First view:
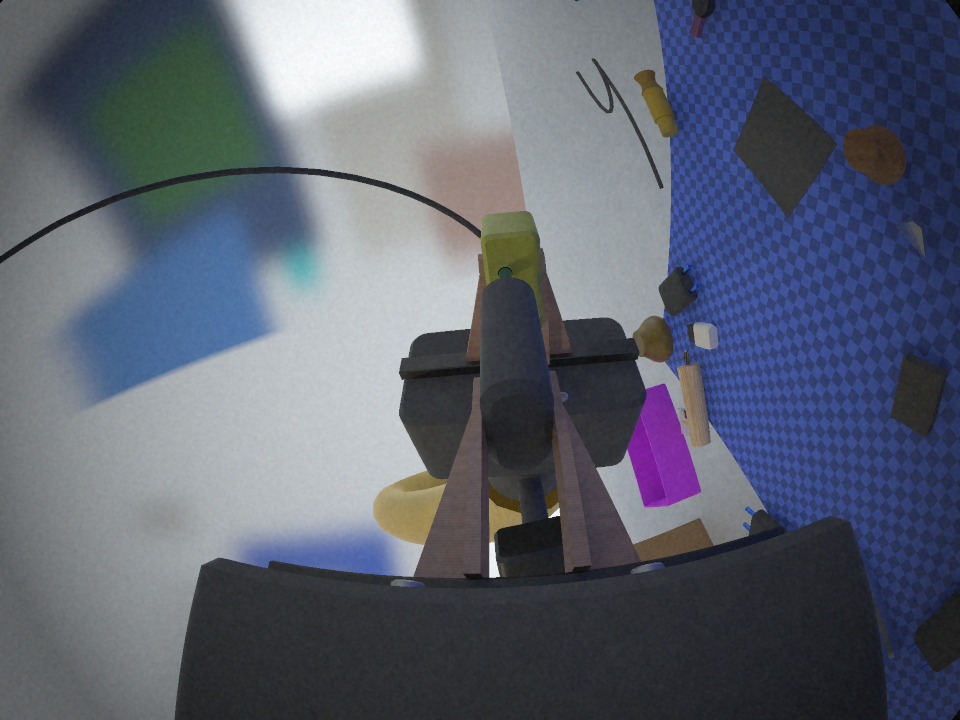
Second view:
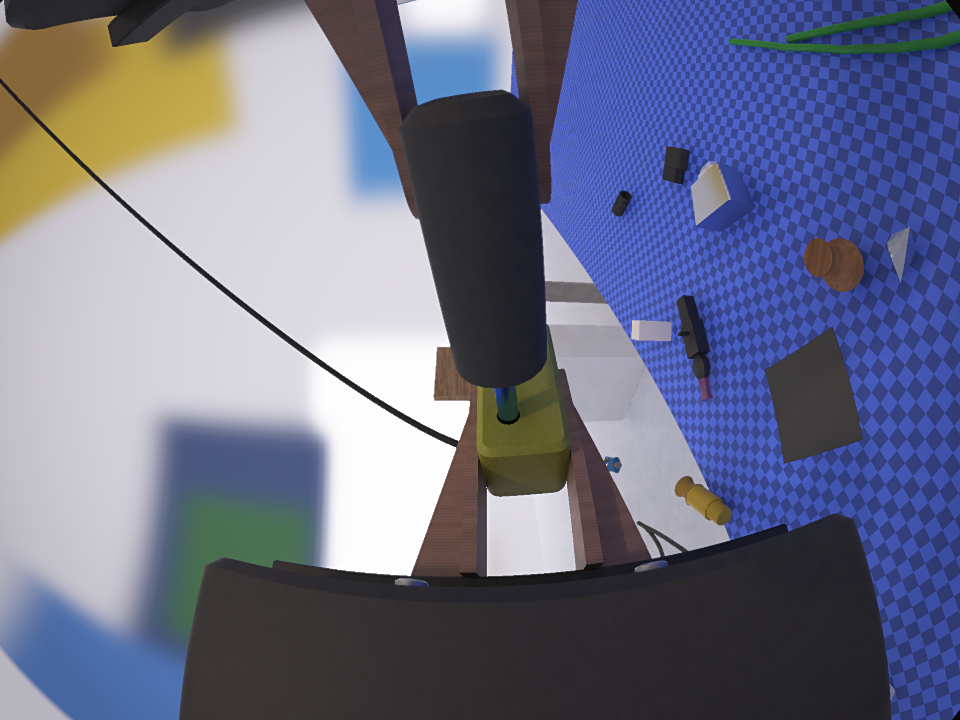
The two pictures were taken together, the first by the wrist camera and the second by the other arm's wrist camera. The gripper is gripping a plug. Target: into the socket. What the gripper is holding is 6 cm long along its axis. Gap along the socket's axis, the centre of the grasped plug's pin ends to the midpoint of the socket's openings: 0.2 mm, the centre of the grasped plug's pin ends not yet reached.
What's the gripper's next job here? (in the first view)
It's lined up and straight, so guide it straight in.

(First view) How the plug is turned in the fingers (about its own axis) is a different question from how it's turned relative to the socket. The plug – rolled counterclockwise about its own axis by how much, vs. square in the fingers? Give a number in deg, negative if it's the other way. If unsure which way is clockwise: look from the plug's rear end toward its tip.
0
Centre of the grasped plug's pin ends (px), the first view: (507, 295)
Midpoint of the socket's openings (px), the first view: (507, 296)
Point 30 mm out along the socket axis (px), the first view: (512, 353)
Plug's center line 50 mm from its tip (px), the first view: (517, 406)
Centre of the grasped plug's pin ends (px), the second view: (506, 381)
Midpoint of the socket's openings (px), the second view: (506, 382)
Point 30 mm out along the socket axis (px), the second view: (491, 266)
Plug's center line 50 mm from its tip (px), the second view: (475, 156)
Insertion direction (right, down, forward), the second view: [0.15, 0.72, 0.68]
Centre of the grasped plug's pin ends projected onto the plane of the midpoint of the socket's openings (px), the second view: (506, 382)
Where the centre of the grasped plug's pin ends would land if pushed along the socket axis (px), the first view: (507, 295)
